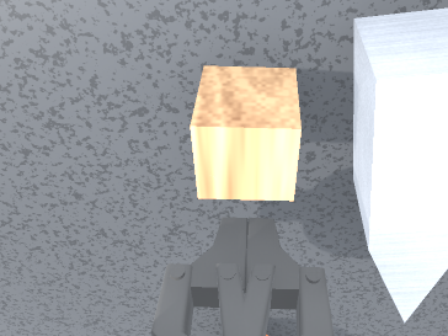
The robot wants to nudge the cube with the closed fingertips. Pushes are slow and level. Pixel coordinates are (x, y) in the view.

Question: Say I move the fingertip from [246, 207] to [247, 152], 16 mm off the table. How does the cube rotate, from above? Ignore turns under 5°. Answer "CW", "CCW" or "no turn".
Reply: no turn
